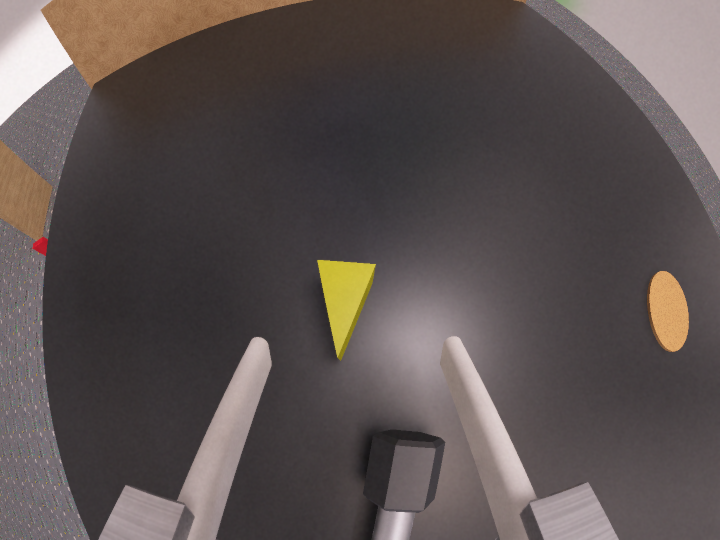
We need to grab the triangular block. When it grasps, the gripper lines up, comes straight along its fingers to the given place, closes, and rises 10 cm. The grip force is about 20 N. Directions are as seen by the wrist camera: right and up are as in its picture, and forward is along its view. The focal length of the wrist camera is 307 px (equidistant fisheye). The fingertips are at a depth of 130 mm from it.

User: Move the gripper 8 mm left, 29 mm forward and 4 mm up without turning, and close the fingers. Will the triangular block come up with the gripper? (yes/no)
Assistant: no
